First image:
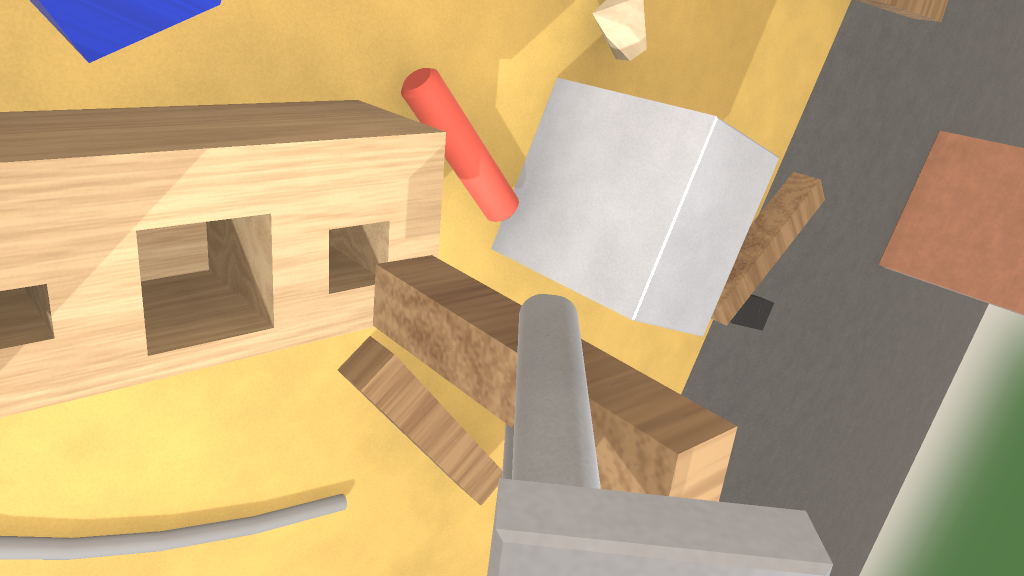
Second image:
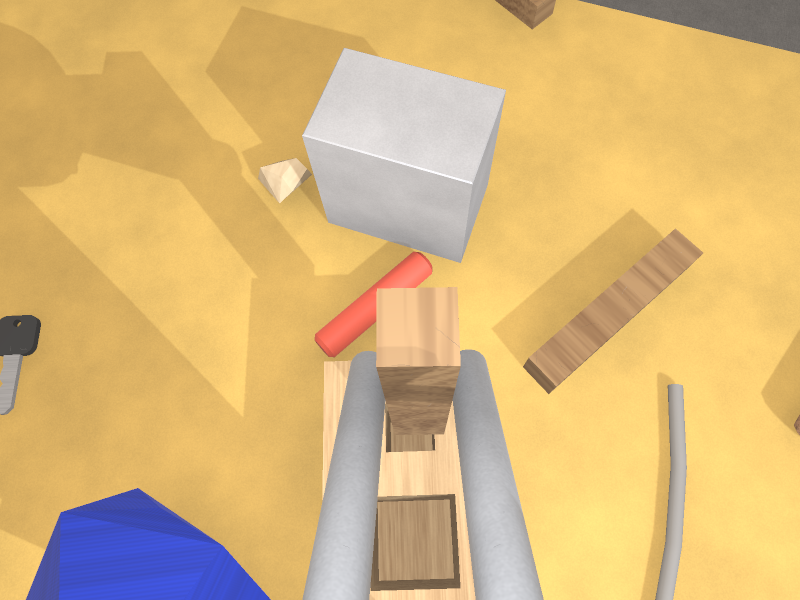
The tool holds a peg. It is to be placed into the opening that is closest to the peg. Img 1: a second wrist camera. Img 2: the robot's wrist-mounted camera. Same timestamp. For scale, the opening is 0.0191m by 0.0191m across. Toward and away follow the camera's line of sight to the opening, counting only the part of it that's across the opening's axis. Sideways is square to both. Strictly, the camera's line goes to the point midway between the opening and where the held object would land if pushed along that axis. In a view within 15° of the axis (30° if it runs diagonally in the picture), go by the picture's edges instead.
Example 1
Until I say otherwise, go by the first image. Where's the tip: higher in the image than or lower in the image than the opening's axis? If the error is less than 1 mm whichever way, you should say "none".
Lower
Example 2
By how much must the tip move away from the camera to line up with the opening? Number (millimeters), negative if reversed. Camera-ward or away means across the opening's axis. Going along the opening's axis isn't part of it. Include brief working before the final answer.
Tip at (402, 289), opening at (359, 257)
Gap along the axis ≈ 18.2 mm
Pushed straight in, it lands at (368, 267)
Its miss has a component of 13.5 px away from the camera
Scale that way ≈ 2.85 px/mm
Offset = 13.5 / 2.85 = 4.7 mm
Final answer: -4.7
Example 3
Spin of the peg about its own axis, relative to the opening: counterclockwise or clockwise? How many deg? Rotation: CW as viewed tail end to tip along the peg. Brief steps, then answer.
Across its tip, its midline runs from (400, 319) to (404, 259)
Matched to the opening, that would run from (401, 319) to (404, 259)
So it's rolled about 1° clockwise
Final answer: Clockwise, 1 deg
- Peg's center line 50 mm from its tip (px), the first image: (521, 366)
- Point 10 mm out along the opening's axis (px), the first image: (377, 268)
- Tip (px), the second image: (419, 410)
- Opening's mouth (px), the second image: (409, 426)
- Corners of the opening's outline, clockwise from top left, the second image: (385, 403), (432, 401), (435, 450), (386, 452)
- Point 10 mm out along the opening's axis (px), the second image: (409, 422)
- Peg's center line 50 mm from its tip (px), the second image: (418, 379)
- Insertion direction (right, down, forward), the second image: [0.03, 0.35, 0.94]
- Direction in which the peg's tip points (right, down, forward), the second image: [0.03, 0.35, 0.94]
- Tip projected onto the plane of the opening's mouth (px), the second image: (419, 418)
